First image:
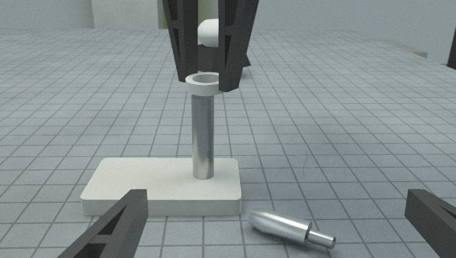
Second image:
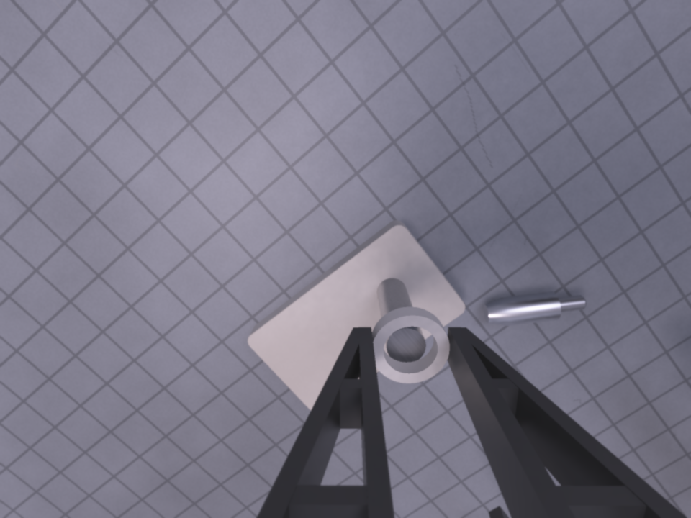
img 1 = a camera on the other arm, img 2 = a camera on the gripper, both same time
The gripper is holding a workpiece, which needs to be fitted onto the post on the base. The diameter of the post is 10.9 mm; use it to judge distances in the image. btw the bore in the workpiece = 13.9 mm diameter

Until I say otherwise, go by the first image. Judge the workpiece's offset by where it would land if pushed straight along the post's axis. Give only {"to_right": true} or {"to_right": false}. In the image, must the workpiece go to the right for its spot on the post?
{"to_right": false}

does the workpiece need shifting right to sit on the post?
no

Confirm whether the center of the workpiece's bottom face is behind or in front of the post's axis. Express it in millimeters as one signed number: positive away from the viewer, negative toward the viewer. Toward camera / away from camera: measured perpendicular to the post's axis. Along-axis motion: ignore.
2.6

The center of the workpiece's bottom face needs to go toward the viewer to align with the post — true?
yes

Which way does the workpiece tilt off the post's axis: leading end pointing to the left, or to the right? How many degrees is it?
right, 2 degrees
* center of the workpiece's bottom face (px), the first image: (207, 89)
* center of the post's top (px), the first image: (202, 96)
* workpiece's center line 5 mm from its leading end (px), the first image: (206, 78)
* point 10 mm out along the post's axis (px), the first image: (202, 75)
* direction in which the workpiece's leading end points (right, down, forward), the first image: [0.02, 0.91, 0.42]
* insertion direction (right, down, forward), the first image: [-0.01, 0.93, 0.37]
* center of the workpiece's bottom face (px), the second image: (407, 340)
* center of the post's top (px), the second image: (406, 346)
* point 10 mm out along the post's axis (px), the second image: (411, 365)
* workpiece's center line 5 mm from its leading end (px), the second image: (410, 350)
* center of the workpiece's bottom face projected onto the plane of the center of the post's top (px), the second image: (406, 335)
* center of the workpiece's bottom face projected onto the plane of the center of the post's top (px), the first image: (207, 94)
